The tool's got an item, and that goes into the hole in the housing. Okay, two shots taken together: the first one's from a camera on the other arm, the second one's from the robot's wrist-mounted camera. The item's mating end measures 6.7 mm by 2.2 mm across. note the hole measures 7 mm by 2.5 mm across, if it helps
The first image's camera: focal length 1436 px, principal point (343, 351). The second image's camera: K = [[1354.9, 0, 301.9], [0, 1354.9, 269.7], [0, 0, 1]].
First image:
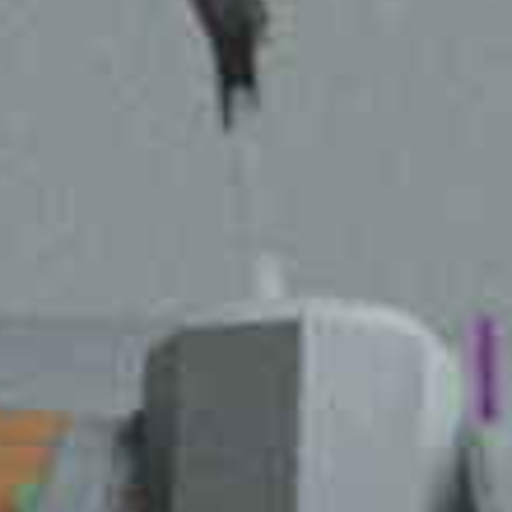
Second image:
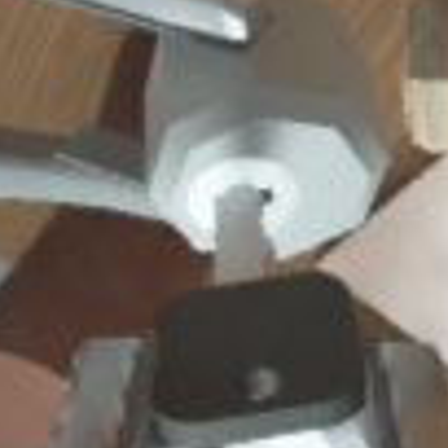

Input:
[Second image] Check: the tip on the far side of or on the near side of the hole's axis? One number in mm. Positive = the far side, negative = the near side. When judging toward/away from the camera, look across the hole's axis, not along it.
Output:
-3.4
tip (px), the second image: (242, 191)
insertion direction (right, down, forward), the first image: [-0.02, 0.97, -0.24]
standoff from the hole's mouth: 2.2 mm
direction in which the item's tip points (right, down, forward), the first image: [0.16, 0.96, -0.23]
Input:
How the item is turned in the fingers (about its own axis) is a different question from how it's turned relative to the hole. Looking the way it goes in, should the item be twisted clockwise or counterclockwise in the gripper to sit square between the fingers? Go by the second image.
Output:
It should be twisted clockwise in the gripper.
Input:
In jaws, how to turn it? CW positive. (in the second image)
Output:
+9.8°
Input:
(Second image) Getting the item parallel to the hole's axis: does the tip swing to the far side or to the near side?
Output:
near side
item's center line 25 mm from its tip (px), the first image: (230, 41)
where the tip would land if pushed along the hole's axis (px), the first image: (270, 322)
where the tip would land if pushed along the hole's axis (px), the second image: (240, 178)
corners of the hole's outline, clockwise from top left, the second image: (211, 196), (272, 187), (275, 202), (215, 211)
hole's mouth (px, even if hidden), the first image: (308, 322)
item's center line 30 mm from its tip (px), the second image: (258, 365)
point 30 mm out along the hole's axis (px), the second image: (266, 407)
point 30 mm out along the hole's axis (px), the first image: (318, 11)
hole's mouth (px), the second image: (243, 199)
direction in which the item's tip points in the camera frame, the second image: [-0.09, -0.60, 0.80]
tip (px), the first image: (271, 298)
